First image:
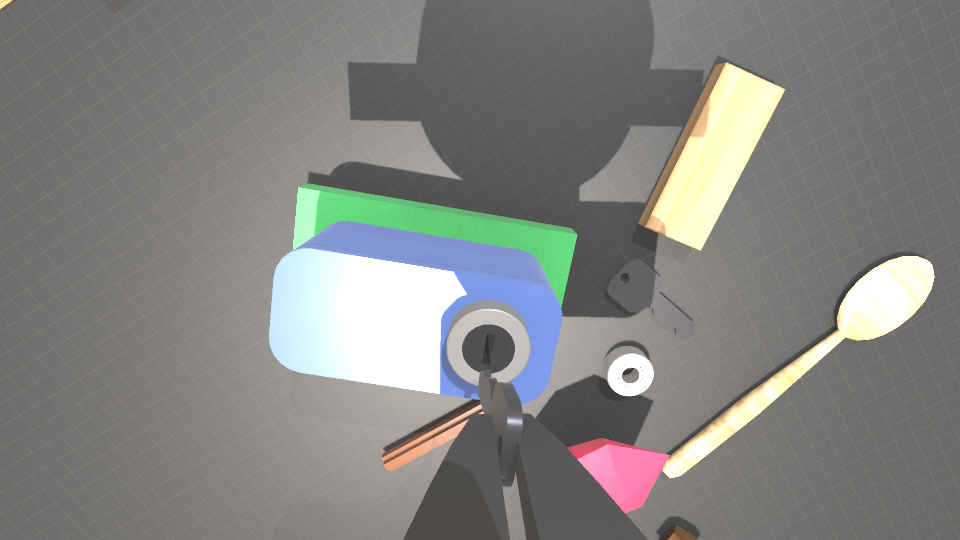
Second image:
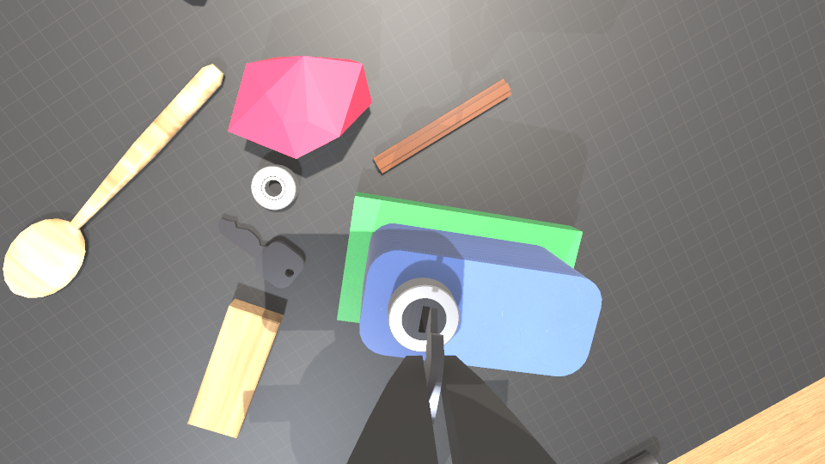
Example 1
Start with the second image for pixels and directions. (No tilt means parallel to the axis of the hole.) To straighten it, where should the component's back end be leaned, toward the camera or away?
It should be leaned toward the camera.

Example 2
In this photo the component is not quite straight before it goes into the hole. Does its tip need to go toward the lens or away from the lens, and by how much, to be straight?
Away from the lens, 3°

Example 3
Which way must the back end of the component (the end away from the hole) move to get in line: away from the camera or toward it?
Toward it

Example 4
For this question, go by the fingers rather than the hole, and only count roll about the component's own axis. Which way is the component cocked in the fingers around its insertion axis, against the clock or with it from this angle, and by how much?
With the clock, 8°

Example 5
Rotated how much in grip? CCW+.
-8°

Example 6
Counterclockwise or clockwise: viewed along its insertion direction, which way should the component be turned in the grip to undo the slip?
It should be turned counterclockwise in the grip.

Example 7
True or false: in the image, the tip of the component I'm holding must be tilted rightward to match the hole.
False

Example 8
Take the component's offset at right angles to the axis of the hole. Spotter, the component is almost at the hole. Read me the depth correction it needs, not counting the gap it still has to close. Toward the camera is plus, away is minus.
-3.7 mm

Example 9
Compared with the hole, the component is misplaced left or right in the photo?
Right

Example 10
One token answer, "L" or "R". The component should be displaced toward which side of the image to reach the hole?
L
